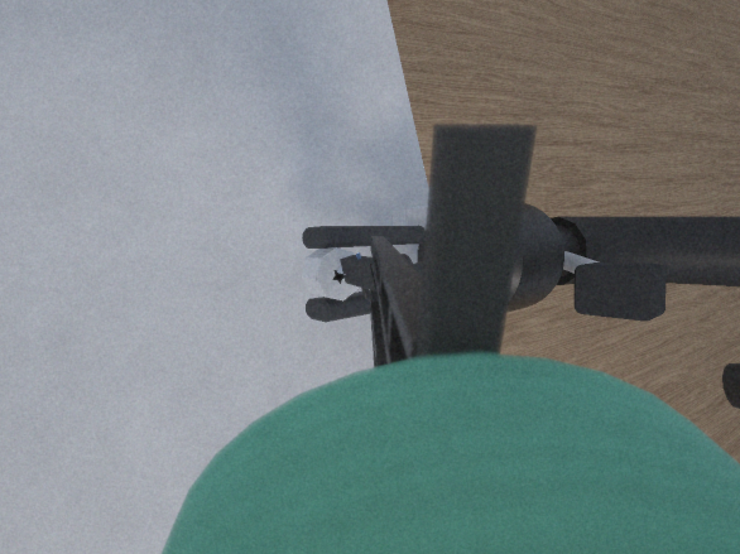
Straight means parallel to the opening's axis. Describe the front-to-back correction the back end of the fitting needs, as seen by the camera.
Leaning away from the camera
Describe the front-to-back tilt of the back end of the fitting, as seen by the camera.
Leaning toward the camera
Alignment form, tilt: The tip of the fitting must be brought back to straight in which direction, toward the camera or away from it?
The tip must be brought back 4° toward the camera.
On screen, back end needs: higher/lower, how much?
Higher, 3°
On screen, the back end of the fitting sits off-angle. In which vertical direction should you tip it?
Up
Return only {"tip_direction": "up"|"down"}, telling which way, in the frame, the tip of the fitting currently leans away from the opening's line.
{"tip_direction": "up"}
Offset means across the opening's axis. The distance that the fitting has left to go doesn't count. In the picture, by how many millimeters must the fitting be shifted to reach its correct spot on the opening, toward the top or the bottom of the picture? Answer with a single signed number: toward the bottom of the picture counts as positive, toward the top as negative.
+4 mm
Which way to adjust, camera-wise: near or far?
Near.
